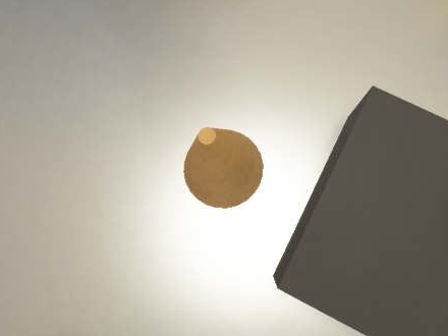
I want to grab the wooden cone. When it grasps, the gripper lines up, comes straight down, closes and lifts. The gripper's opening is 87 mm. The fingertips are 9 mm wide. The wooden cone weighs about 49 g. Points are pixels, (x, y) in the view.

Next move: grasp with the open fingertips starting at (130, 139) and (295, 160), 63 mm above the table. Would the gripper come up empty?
No
